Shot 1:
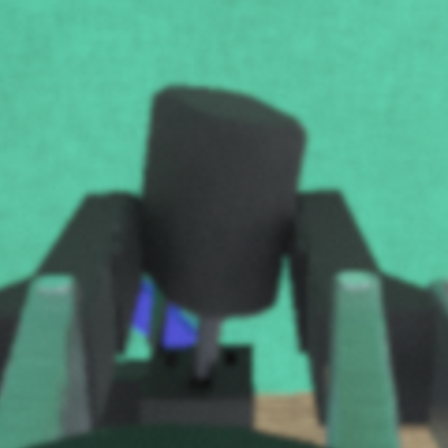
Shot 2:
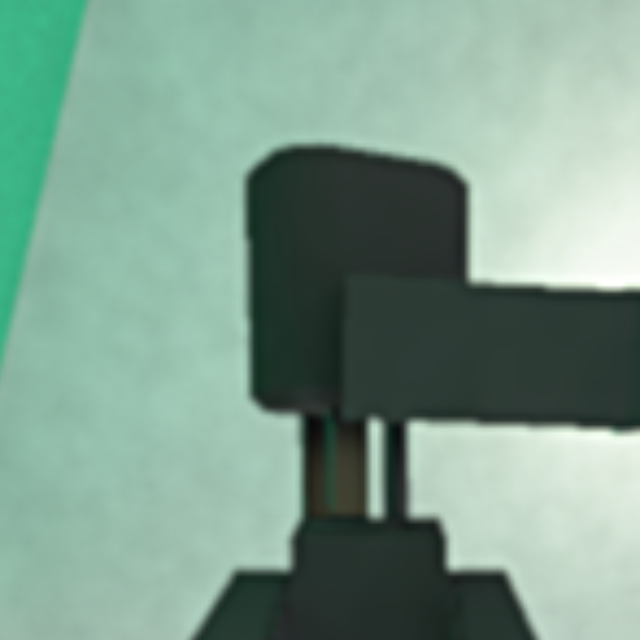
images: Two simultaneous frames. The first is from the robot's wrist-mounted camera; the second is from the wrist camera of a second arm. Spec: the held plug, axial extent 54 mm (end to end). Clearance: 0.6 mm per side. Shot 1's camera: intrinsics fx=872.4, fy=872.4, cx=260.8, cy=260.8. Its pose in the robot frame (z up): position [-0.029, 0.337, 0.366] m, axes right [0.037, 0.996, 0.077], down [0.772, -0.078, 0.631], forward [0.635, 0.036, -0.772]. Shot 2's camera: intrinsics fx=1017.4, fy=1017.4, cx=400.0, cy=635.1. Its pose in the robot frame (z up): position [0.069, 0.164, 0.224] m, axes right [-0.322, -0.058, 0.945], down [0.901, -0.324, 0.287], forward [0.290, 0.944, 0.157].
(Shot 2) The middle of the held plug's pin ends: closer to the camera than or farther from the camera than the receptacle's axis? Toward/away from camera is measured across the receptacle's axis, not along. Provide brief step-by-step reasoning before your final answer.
Shot 2: leading end at (363, 516), receptacle at (369, 525)
Shot 1: leading end at (191, 360), receptacle at (199, 369)
Let g be the gap along the axis, d the offset away from shot 2's camera, and s the offset to the right in shot 2
s ≈ -0.9 mm
In shot 2 it looks 1.4 mm out along the axis: 0.99 g + 0.16 d = 1.4
In shot 1 it looks -1.7 mm across the axis (right is positive): 1.0 d - 0.04 s = -1.7
Solving: g = 1.7 mm, d = -1.7 mm
Answer: Closer
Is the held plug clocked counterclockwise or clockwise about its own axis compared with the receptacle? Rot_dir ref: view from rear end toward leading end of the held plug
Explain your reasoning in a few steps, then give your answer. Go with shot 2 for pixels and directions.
Across its leading end, its midline runs from (317, 517) to (408, 516)
Matched to the receptacle, that would run from (313, 517) to (414, 516)
So it's rolled about 25° counterclockwise
Answer: Counterclockwise
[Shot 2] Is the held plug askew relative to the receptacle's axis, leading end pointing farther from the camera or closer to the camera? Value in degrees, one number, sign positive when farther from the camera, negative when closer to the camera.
-9
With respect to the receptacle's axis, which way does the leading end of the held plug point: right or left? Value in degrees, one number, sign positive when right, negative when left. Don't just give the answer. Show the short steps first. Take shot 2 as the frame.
Leading end at (363, 516)
50 mm back along its center line: (359, 197)
If it were straight, that would be at (359, 185)
The difference has a component of 1.1 px left
At about 6.5 px/mm, that's 1.1 / 6.5 = 0.2 mm
Its rear end leans asin(0.2 / 50) = 0° that way
Answer: 0
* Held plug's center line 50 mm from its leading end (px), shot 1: (226, 123)
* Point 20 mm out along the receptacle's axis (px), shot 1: (197, 279)
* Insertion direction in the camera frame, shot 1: [0.00, 0.94, 0.35]
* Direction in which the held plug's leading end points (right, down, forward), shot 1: [-0.16, 0.93, 0.34]
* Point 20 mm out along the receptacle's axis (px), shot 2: (367, 401)
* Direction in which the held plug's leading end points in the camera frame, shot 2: [0.01, 0.99, 0.11]
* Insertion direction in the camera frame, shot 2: [0.00, 0.96, 0.27]
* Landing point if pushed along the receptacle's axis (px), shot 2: (364, 527)
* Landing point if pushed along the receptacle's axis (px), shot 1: (191, 368)
